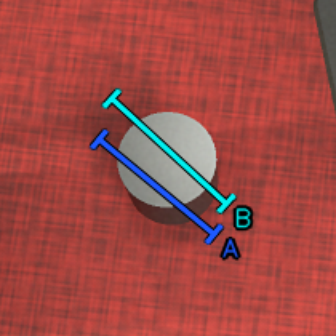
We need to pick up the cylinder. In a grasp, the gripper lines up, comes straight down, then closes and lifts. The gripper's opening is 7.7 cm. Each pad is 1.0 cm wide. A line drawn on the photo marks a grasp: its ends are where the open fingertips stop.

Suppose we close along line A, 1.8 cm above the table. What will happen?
It's held firmly, and lifts cleanly.
